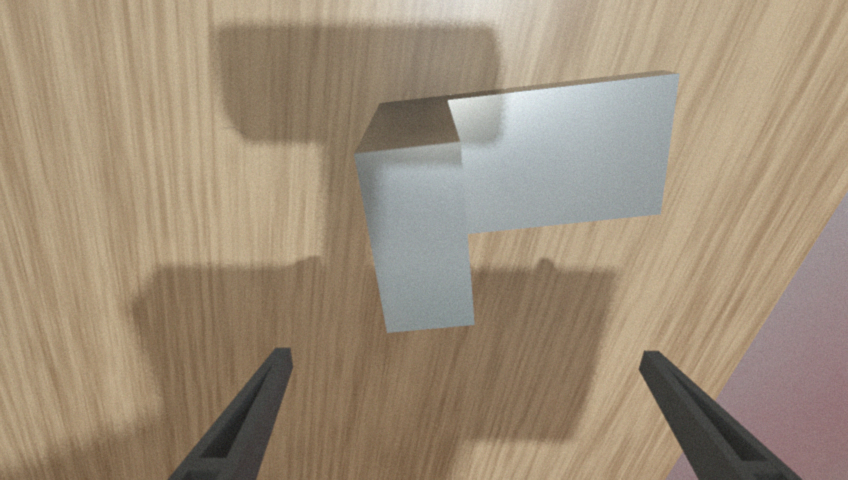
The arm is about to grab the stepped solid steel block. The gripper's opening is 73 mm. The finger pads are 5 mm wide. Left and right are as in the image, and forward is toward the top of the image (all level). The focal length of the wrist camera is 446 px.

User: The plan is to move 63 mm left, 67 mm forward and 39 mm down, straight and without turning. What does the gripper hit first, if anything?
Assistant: The stepped solid steel block

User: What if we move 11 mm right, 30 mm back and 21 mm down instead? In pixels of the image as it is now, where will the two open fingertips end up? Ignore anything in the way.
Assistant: (363, 387) and (622, 389)

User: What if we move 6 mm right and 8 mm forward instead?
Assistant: (316, 327) and (678, 330)

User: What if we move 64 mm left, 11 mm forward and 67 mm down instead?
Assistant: (145, 194) and (366, 196)
